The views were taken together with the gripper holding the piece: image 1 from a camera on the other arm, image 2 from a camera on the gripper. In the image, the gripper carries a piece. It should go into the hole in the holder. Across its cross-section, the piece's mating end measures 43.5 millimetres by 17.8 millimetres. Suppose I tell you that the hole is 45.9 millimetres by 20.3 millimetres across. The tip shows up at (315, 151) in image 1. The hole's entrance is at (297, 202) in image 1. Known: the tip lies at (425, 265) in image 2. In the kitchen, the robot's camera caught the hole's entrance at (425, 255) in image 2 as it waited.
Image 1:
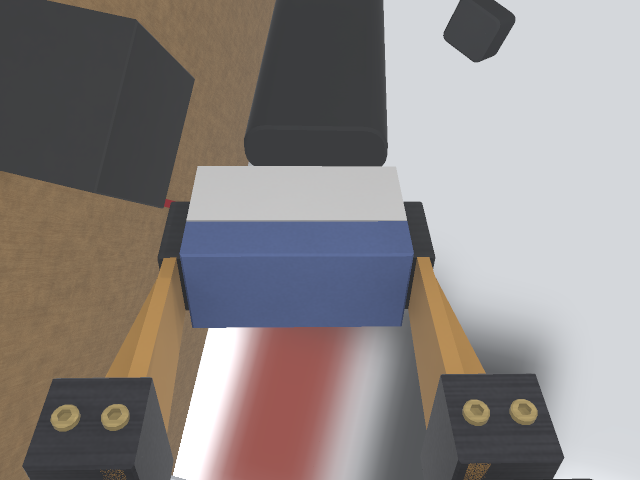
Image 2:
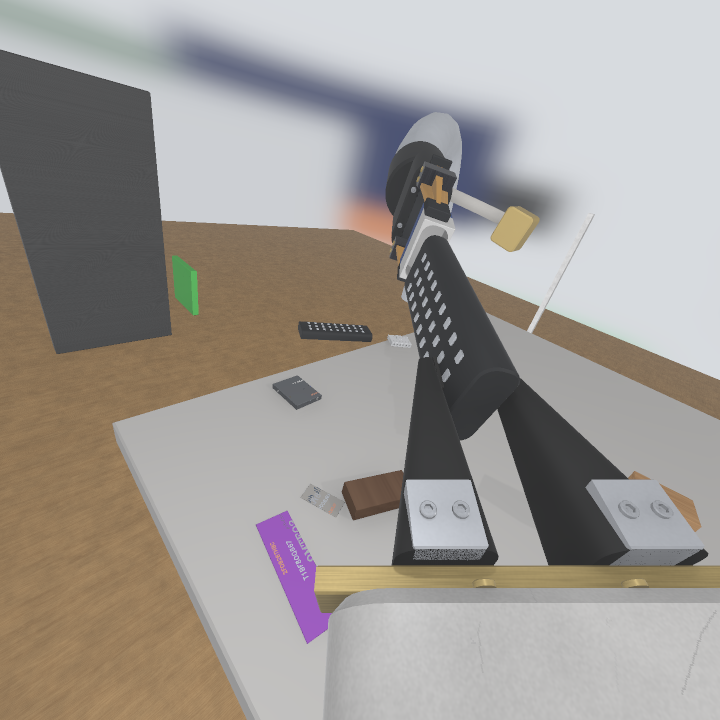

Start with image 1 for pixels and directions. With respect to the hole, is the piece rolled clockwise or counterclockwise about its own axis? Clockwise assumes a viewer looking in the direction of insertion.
Clockwise
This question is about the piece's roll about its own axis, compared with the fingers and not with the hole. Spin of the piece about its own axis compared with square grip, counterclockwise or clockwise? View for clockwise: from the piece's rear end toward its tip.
Clockwise
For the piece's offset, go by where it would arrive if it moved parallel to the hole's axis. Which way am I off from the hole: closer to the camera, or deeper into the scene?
Deeper into the scene.
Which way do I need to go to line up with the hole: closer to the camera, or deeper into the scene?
Closer to the camera.
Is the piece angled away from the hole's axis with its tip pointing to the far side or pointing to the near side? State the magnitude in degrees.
5° to the far side
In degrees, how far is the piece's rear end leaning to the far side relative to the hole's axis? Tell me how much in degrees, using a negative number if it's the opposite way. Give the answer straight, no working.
-5
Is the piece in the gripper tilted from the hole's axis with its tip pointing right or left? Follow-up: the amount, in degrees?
5° left
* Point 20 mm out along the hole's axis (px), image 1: (297, 159)
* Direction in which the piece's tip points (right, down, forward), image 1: [-0.05, 0.72, -0.69]
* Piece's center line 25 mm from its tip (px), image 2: (431, 283)
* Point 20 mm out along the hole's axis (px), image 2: (426, 267)
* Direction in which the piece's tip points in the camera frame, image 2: [0.00, -0.65, 0.76]
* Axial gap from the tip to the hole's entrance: 29.2 mm
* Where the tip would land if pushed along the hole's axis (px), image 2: (424, 247)
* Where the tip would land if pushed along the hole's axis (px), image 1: (317, 213)
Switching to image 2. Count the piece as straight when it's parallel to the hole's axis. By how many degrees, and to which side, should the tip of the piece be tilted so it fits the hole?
7° to the right
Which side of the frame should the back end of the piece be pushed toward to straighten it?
Left
